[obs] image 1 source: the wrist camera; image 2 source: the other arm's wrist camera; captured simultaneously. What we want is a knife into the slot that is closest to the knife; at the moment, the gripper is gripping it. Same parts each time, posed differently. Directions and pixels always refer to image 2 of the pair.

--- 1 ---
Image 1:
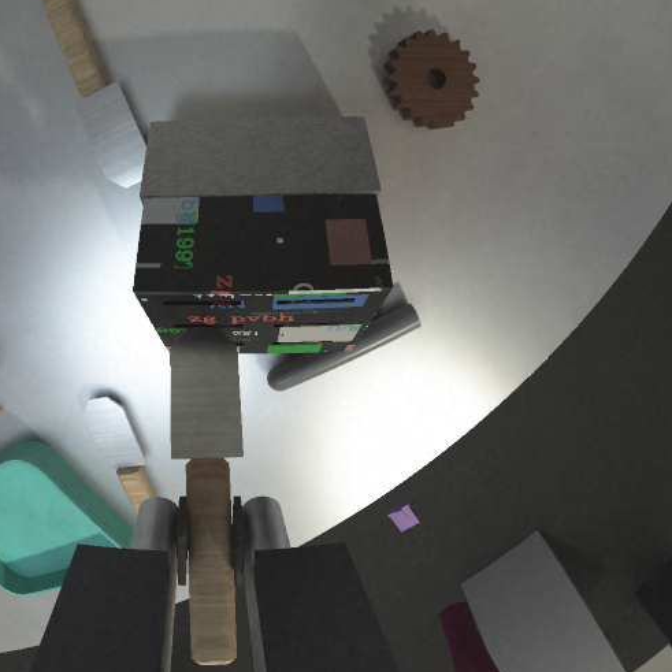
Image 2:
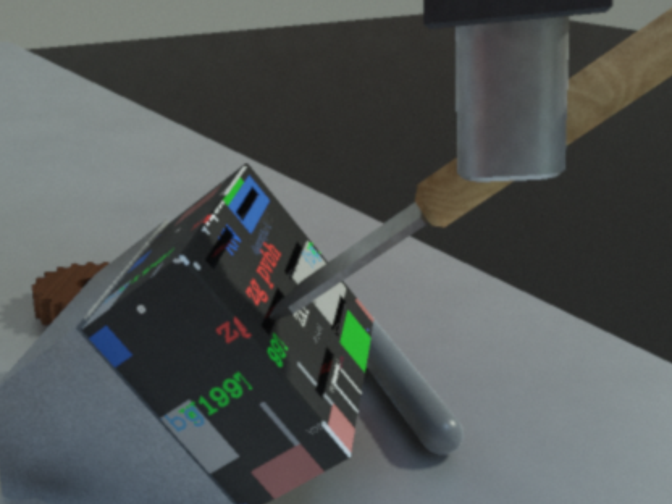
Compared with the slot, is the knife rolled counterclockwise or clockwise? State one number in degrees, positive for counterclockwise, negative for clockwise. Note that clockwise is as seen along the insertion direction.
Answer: -5
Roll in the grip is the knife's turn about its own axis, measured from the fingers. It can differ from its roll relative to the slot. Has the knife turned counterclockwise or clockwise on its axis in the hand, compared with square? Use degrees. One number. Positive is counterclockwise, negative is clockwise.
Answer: 0
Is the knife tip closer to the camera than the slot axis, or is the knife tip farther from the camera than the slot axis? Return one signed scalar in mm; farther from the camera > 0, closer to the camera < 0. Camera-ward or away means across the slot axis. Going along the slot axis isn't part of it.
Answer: -2
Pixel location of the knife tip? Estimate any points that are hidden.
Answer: (274, 312)
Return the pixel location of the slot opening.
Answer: (273, 310)
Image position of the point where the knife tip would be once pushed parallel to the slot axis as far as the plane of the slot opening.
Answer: (272, 313)
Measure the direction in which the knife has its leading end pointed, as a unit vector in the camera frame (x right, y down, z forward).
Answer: [-0.75, 0.53, 0.38]
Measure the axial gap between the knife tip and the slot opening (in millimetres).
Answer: 0 mm

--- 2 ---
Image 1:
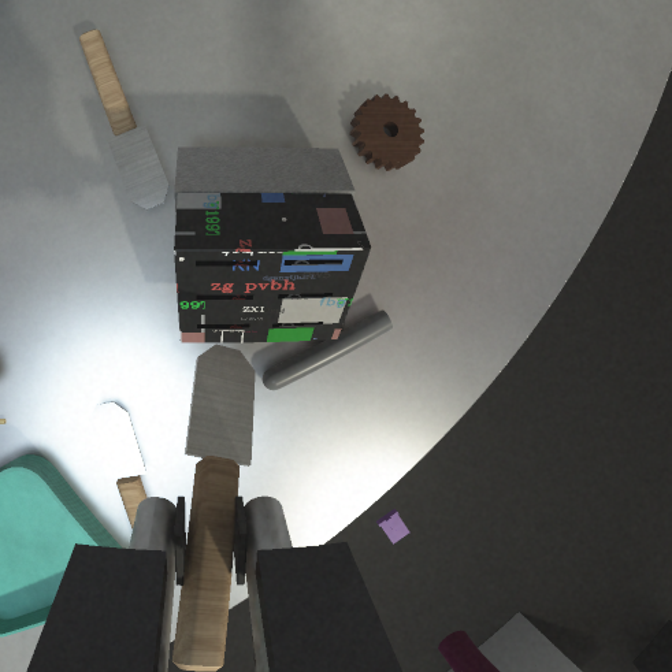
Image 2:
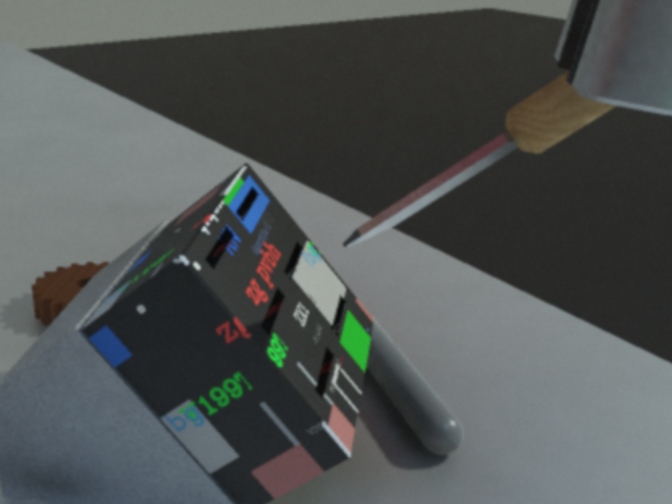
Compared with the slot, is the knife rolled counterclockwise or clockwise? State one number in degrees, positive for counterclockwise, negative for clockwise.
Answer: -20
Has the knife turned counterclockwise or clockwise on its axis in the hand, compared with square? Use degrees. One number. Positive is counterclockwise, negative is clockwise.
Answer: -20
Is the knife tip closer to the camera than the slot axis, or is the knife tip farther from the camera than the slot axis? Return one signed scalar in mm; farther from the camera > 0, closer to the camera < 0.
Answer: -1
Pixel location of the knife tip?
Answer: (351, 243)
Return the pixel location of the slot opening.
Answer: (273, 310)
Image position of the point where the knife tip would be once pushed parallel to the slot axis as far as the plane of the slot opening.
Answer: (265, 301)
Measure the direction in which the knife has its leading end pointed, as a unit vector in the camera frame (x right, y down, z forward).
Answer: [-0.71, 0.47, 0.53]
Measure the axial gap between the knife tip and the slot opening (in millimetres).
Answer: 28 mm

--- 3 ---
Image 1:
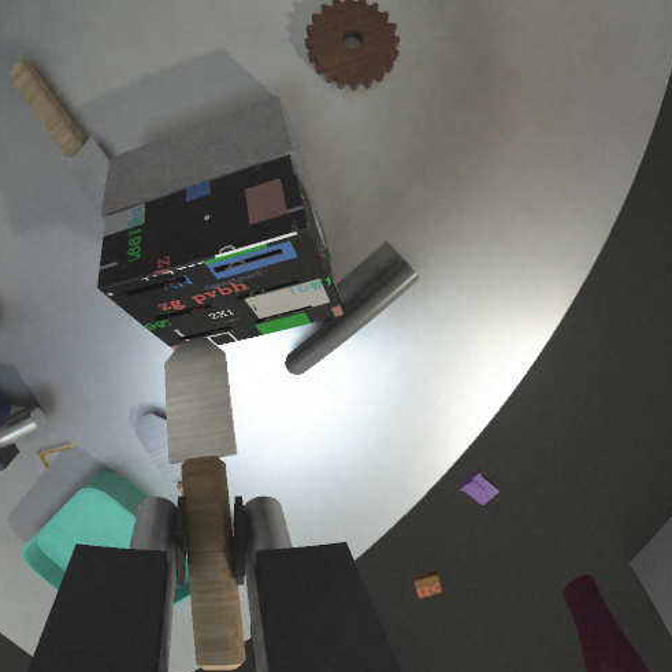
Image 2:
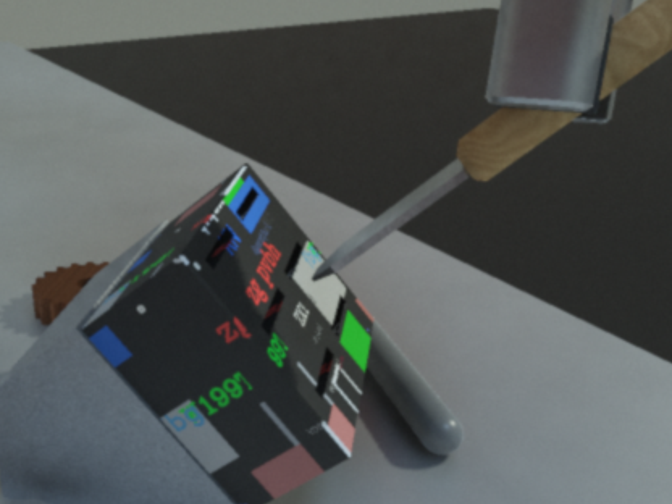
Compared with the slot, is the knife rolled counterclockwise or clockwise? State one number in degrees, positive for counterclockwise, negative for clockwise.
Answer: -6
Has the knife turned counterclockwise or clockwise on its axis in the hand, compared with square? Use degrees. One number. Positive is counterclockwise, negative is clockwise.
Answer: 18
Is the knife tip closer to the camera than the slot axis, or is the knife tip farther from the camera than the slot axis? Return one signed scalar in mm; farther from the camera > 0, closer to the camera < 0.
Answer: 4
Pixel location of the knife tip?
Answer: (315, 275)
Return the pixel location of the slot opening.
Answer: (273, 310)
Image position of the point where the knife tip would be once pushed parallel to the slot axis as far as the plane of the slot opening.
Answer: (275, 301)
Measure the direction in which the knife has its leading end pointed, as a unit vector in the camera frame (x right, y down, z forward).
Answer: [-0.73, 0.55, 0.40]
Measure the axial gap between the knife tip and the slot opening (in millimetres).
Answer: 14 mm
